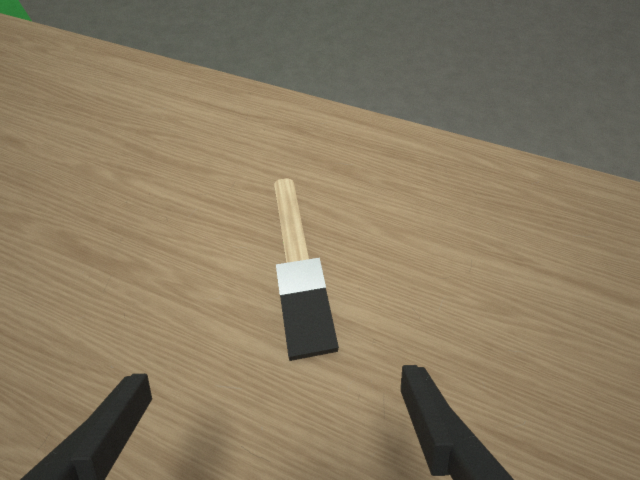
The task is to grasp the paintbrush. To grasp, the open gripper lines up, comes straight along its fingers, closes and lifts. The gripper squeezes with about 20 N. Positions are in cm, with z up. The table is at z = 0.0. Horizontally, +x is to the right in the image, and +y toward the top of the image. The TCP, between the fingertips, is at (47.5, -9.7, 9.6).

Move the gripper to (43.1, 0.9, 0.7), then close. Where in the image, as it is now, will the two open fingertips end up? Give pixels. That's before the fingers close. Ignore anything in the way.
(178, 261) and (305, 258)

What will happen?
A finger hits the paintbrush on the way in.

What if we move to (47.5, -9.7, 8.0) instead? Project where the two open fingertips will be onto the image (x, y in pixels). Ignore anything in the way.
(165, 392) and (392, 384)

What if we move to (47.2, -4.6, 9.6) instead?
(173, 272) and (380, 267)

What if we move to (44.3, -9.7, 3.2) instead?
(140, 404) and (320, 398)

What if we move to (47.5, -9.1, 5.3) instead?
(188, 386) and (381, 380)

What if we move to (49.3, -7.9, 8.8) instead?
(209, 345) and (430, 339)

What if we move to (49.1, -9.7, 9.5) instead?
(192, 386) and (440, 378)

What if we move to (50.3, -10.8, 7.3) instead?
(228, 421) and (453, 412)
